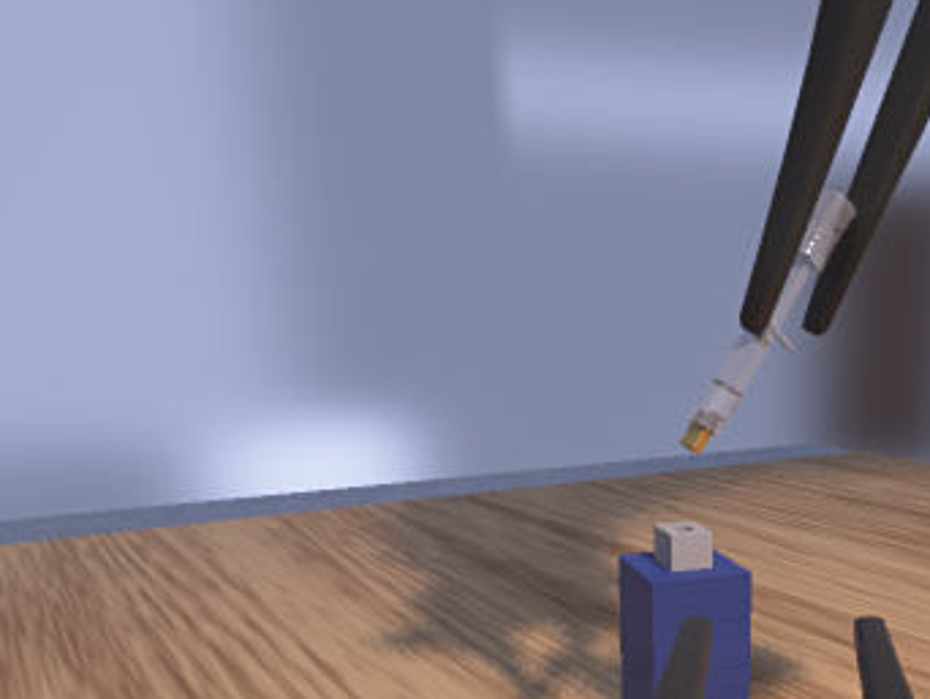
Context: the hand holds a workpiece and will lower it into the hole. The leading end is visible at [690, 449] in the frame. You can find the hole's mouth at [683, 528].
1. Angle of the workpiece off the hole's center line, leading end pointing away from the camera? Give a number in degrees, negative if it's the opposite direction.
-15

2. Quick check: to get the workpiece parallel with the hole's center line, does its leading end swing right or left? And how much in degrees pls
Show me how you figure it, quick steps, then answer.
Leading end at [690, 449]
50 mm back along its center line: [815, 240]
If it were straight, that would be at [690, 180]
The difference has a component of 130.4 px right
At about 5.1 px/mm, that's 130.4 / 5.1 = 25.6 mm
Its back end leans asin(25.6 / 50) = 31° that way, so its leading end points left
So: right, 31°

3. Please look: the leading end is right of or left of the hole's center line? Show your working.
Leading end at [690, 449], hole at [683, 528]
Gap along the axis ≈ 16.2 mm
Pushed straight in, it lands at [690, 527]
Its miss has a component of 7.3 px right
Scale that way ≈ 4.83 px/mm
Offset = 7.3 / 4.83 = 1.5 mm
So: right
